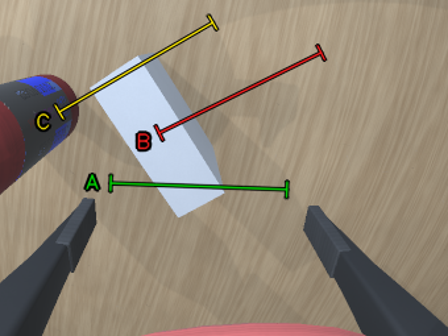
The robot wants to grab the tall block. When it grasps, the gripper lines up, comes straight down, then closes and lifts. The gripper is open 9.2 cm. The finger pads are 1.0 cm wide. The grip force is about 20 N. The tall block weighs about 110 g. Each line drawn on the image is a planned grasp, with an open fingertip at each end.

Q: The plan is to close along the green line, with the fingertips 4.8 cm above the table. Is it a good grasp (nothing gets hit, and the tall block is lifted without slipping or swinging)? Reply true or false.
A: false
